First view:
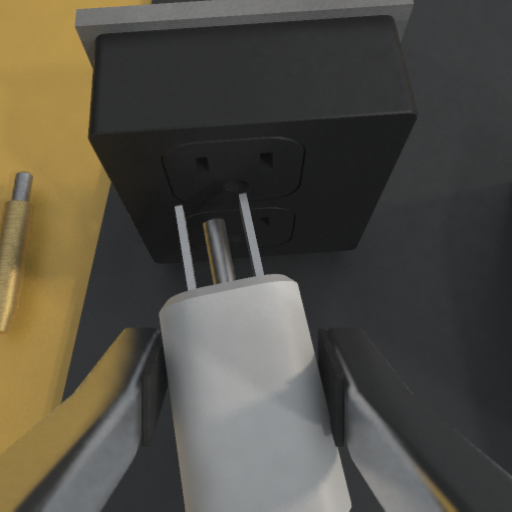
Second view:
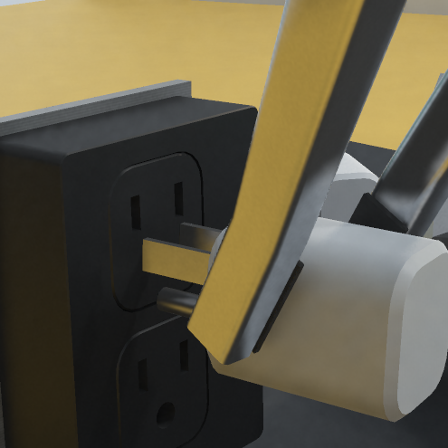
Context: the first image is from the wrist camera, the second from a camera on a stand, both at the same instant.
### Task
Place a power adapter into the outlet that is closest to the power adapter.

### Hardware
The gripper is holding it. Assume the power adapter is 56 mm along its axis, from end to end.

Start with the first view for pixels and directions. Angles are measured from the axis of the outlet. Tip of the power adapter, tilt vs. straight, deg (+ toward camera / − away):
2.5°
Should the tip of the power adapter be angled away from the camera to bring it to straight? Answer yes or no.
yes
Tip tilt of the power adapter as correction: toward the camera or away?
As correction, the tip should be tilted 2.5° away from the camera.
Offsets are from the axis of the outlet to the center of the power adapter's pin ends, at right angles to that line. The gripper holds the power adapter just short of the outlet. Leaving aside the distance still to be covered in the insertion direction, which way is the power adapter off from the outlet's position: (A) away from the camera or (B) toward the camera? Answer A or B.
A
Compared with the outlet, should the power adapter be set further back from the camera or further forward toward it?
Further forward
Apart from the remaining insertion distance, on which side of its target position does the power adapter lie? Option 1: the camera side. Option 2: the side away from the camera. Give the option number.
2
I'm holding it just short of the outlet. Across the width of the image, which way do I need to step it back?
To the right.
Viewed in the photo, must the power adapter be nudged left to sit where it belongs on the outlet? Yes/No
No
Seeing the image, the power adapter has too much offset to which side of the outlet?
The left
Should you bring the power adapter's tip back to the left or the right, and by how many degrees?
The right, 7.8°
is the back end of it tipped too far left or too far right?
right
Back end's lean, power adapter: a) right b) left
a
